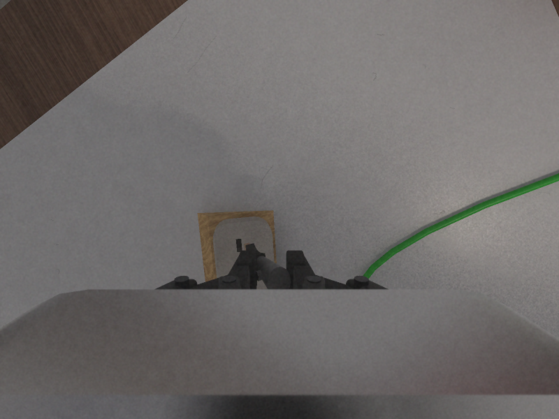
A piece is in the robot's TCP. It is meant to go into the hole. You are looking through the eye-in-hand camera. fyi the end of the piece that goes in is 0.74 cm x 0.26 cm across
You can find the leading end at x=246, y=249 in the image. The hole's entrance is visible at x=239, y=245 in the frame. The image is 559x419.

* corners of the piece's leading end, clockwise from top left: x=243, y=244, x=247, y=243, x=249, y=253, x=245, y=254
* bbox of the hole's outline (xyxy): [235, 238, 242, 252]
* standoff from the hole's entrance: 12.5 mm
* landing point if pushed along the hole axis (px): x=245, y=241
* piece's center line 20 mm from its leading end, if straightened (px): x=248, y=263
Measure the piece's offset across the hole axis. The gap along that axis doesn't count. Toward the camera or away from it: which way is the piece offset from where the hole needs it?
Toward
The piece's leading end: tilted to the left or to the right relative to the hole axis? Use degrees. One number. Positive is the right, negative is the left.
-14.7
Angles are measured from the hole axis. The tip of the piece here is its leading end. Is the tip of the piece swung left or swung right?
It's swung left.
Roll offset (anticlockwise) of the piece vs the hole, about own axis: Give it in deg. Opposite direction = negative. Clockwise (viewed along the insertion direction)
2.9
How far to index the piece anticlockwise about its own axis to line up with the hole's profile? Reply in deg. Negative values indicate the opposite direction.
-2.9
